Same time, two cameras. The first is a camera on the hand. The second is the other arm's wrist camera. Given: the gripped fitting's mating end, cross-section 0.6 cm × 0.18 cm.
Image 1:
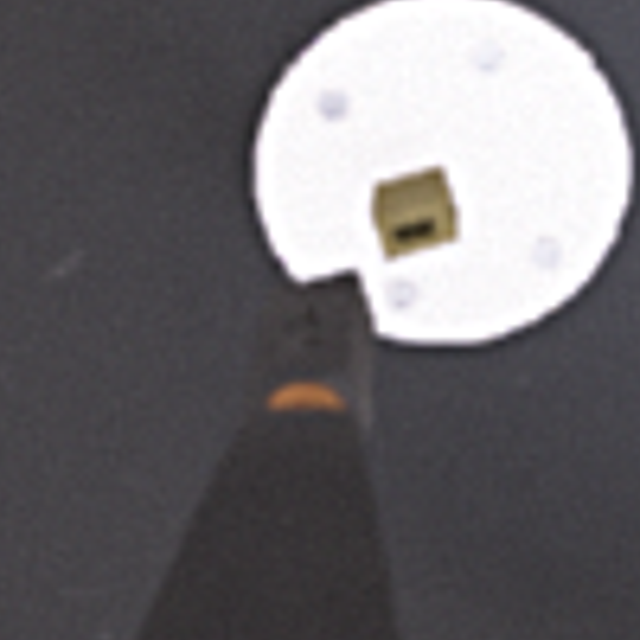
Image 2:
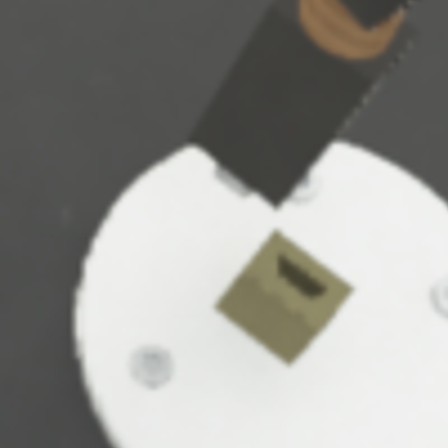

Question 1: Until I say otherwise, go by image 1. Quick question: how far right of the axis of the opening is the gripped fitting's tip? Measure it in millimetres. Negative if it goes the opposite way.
-12.3
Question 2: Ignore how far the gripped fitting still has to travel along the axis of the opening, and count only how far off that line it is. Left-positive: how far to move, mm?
-12.3 mm
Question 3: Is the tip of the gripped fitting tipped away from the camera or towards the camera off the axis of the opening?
Away
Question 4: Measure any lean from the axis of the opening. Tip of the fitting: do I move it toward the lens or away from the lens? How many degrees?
Toward the lens, 2°
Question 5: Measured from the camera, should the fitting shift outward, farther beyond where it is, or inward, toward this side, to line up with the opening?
Inward
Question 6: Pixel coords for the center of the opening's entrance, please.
(415, 231)
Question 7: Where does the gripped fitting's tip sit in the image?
(326, 276)
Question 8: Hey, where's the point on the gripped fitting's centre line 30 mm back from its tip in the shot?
(311, 376)
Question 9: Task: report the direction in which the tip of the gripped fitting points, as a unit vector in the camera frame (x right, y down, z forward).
[0.02, -0.39, 0.92]
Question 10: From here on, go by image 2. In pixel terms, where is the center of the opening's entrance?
(299, 278)
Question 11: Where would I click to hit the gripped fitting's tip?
(231, 183)
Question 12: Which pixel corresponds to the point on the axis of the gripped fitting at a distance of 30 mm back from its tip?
(313, 64)
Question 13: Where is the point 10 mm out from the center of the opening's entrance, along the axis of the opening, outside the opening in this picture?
(324, 249)
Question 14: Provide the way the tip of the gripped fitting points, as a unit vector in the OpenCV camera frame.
[-0.07, 0.48, 0.88]
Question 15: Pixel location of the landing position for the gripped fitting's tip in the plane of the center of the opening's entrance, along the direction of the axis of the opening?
(214, 208)
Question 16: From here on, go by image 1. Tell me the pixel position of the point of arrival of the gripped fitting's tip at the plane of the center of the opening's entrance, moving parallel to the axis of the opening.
(329, 252)
